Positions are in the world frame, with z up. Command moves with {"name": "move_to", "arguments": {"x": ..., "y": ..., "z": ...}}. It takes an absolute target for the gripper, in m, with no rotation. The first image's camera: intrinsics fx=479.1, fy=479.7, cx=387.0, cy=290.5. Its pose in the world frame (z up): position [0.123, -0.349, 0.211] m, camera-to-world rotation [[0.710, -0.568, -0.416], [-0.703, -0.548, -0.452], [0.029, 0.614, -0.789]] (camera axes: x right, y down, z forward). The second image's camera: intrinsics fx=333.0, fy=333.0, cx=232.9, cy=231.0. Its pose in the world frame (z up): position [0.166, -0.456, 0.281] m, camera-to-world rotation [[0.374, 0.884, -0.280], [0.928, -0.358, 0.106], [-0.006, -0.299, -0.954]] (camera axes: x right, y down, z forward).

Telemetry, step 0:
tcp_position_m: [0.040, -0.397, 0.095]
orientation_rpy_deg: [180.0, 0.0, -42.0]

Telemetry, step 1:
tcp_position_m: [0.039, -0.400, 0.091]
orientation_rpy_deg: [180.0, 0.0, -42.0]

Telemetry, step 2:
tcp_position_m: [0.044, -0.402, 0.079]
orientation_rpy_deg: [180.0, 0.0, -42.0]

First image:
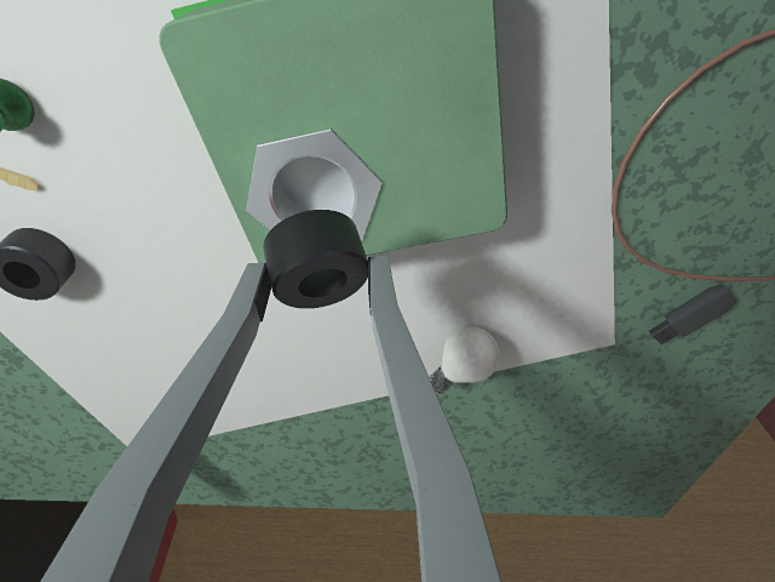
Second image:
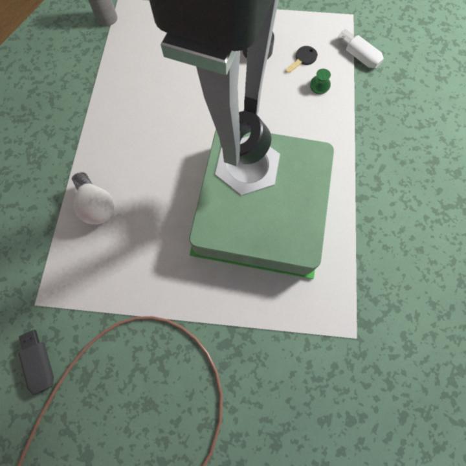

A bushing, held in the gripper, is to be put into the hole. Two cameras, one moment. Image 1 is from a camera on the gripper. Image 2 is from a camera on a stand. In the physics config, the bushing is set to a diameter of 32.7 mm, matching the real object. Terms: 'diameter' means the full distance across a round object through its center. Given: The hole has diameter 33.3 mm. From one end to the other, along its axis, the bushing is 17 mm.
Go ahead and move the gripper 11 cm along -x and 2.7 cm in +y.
{"name": "move_to", "arguments": {"x": -0.066, "y": -0.375, "z": 0.079}}
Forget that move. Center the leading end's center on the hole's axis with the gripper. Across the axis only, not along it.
{"name": "move_to", "arguments": {"x": 0.041, "y": -0.401, "z": 0.079}}
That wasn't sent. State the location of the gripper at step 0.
[0.040, -0.397, 0.095]
